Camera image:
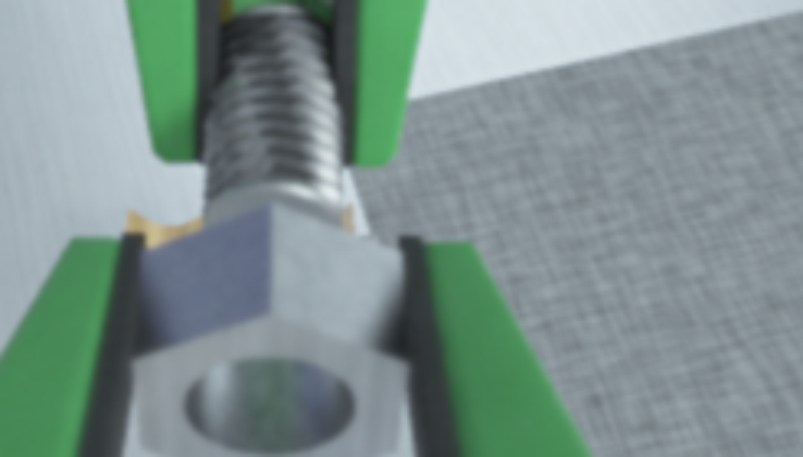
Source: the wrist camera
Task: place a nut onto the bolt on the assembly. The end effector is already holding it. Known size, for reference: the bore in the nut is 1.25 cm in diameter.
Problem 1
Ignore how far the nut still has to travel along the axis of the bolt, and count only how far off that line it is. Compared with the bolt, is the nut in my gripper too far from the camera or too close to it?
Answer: It's too close to the camera.
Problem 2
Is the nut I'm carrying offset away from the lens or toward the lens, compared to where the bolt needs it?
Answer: It's offset toward the lens.
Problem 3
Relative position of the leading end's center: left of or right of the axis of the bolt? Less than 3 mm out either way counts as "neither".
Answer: neither
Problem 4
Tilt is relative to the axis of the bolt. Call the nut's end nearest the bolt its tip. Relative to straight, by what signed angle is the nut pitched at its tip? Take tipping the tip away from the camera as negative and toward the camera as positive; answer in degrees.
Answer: -3°
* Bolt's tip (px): [272, 231]
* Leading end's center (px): [271, 295]
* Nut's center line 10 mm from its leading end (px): [270, 405]
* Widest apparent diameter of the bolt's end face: 139 px
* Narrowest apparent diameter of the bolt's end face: 84 px
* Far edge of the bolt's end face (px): [271, 272]
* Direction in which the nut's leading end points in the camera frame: [-0.01, -0.69, 0.72]
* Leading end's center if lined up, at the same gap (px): [271, 318]
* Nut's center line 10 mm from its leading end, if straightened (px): [269, 409]
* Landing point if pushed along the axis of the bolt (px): [273, 207]
